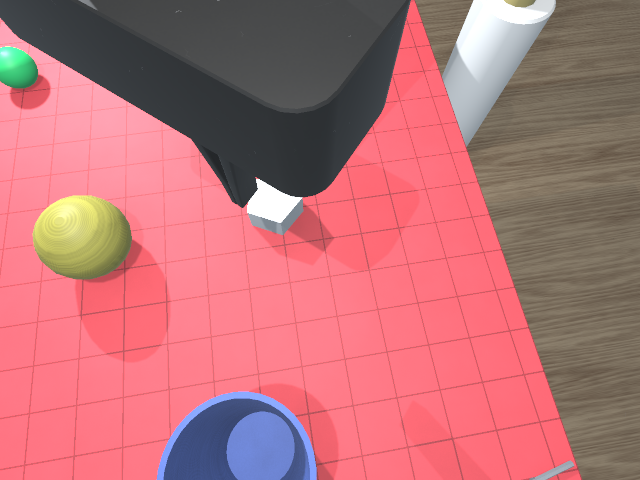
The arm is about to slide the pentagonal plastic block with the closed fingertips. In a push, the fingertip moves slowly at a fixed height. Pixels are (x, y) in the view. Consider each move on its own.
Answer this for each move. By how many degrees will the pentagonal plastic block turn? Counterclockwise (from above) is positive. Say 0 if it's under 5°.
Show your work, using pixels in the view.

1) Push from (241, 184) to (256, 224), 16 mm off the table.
Center of mass: (274, 204)
Looking along the push, its line passes 22 mm right of the center of mass.
Pushing on the right turns it counterclockwise.
Answer: 53

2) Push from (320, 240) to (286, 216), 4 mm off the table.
Center of mass: (274, 204)
The line of the push goes through the center of mass.
That leaves almost no lever to turn it.
Answer: 0

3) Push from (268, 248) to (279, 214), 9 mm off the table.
Center of mass: (274, 204)
Looking along the push, its line passes 7 mm right of the center of mass.
Pushing on the right turns it counterclockwise.
Answer: 14
